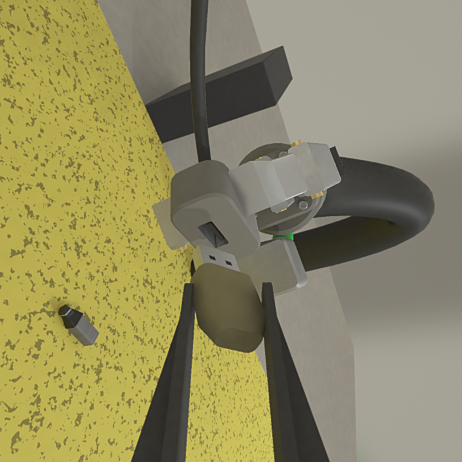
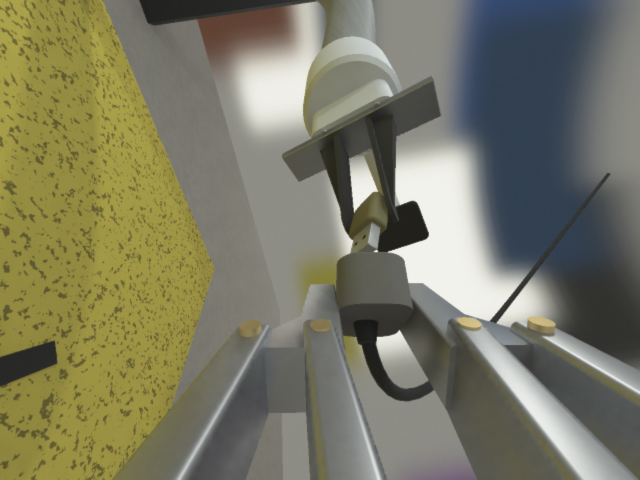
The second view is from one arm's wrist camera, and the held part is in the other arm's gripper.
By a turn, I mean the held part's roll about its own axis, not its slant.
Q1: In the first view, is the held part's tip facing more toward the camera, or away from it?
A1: Away
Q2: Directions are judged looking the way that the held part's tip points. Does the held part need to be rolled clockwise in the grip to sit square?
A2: No
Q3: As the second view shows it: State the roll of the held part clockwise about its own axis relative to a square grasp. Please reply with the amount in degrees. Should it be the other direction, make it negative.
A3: -30
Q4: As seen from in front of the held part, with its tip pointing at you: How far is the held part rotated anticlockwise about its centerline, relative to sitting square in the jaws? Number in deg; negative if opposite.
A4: 30
